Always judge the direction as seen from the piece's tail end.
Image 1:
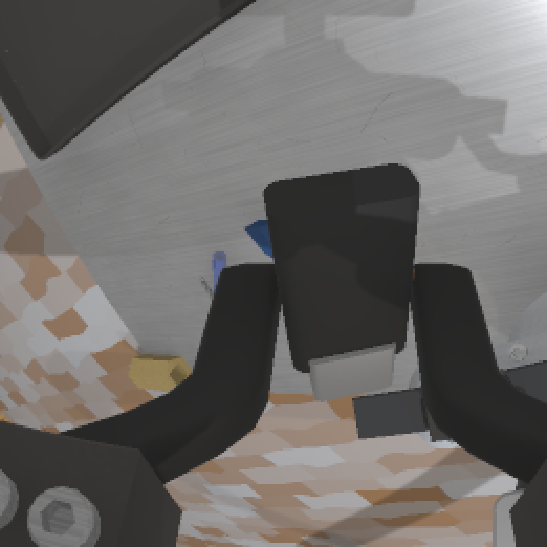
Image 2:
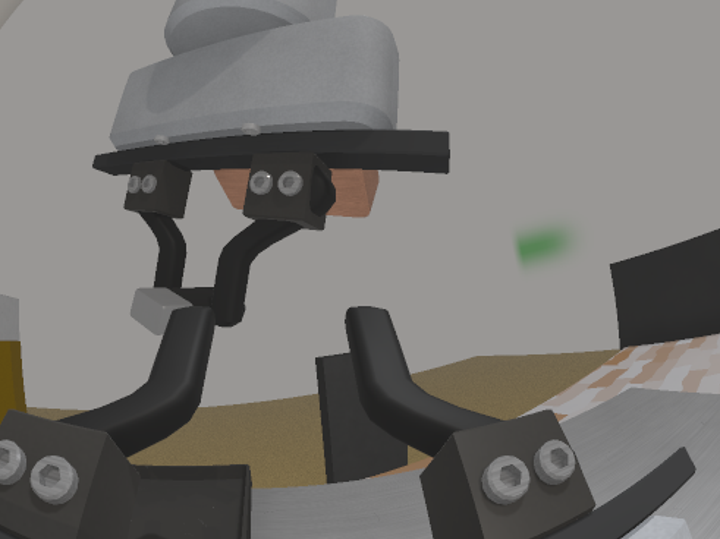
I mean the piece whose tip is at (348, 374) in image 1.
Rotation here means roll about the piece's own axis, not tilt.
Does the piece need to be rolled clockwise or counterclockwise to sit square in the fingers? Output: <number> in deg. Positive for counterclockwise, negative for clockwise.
-14

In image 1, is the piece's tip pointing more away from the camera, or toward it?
Away

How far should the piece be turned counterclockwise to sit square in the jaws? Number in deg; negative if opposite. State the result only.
-14
